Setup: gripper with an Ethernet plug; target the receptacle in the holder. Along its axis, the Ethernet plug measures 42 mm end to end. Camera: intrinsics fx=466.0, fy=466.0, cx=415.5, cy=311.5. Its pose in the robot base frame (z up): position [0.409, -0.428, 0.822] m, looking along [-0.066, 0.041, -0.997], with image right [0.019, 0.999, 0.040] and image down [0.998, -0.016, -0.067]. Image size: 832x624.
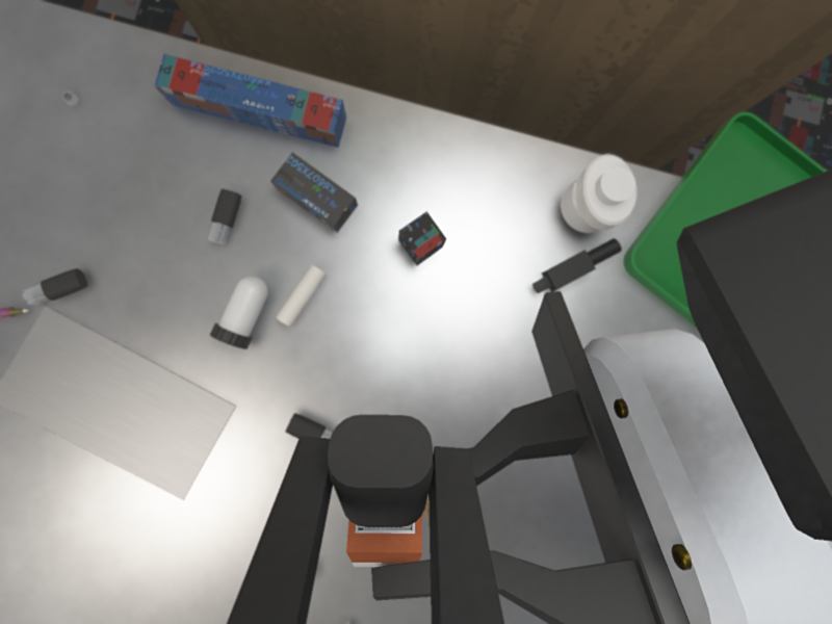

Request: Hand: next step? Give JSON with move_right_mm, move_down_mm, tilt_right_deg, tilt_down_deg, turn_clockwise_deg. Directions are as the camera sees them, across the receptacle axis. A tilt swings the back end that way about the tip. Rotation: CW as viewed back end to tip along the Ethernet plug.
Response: {"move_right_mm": 0.0, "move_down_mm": 0.2, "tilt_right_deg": 0, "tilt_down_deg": 0, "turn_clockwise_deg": 0}

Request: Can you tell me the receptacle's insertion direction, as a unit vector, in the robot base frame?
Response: [0.53, -0.01, -0.85]

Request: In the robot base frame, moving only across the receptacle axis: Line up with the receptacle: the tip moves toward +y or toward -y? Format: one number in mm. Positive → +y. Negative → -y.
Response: 0.0

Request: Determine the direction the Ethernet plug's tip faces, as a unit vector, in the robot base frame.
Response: [0.53, -0.01, -0.85]

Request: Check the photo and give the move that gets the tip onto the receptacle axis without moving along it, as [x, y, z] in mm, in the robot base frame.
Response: [0.2, 0.0, 0.1]

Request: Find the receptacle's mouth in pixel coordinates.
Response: (385, 513)

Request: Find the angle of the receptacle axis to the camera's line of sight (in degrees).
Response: 12

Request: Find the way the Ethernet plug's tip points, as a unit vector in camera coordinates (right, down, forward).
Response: [-0.03, 0.58, 0.81]

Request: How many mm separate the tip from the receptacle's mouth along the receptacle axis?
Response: Unclear when looking along the axis: roughly 0 to 5 mm. A look from the side would help.

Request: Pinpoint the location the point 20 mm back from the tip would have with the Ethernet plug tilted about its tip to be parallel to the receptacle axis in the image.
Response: (383, 488)

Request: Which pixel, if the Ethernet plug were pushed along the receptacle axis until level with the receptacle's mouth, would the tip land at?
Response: (385, 512)
